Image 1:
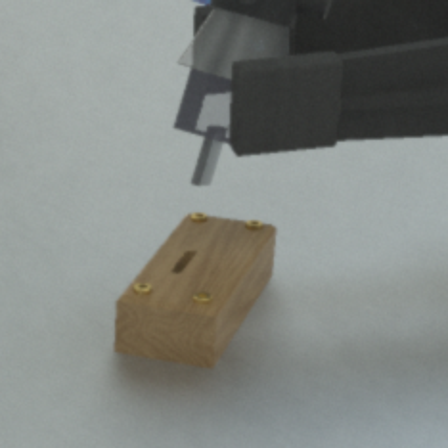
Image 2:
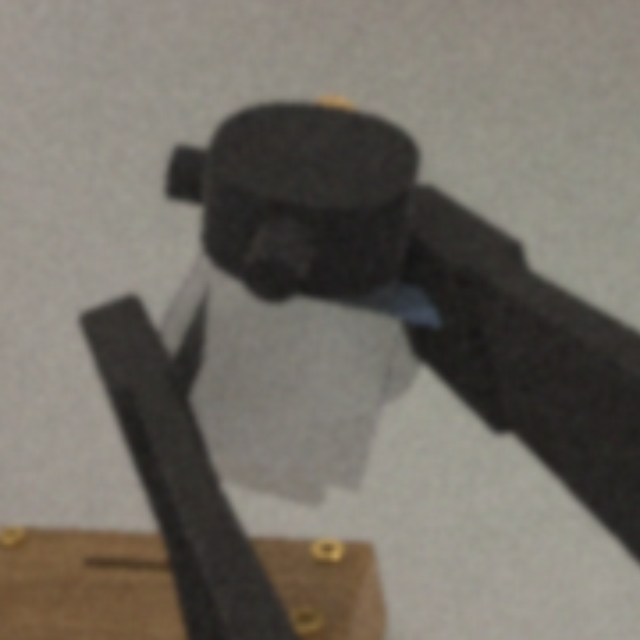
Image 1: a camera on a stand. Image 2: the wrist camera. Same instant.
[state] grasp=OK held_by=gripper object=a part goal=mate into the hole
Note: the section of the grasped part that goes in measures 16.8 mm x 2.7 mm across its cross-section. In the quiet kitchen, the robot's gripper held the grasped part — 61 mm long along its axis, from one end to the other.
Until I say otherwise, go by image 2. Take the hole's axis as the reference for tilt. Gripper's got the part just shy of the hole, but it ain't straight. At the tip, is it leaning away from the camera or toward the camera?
Away
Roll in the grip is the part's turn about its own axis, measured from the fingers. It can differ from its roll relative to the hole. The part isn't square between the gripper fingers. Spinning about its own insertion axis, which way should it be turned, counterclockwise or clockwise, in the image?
counterclockwise
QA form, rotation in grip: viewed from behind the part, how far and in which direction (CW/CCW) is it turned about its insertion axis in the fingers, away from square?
34° CW
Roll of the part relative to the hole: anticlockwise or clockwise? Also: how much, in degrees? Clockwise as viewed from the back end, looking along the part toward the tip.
clockwise, 1°
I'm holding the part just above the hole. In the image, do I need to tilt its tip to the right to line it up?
Yes
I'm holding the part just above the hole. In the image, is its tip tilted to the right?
No
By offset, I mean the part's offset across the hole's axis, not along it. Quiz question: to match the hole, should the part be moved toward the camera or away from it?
Away from it
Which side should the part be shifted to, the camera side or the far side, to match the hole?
The far side, 7.6 mm.
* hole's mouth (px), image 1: (183, 261)
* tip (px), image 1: (200, 184)
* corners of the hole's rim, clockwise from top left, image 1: (186, 249), (196, 251), (180, 273), (169, 271)
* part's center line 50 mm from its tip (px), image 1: (254, 7)
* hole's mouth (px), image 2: (130, 563)
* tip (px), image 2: (268, 488)
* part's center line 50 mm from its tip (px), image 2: (303, 222)
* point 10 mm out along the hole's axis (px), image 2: (115, 513)
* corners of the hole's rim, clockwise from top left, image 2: (86, 555), (180, 560), (175, 571), (80, 566)
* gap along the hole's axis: 13.3 mm
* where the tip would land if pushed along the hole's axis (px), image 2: (284, 559)
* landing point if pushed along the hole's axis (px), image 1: (197, 228)
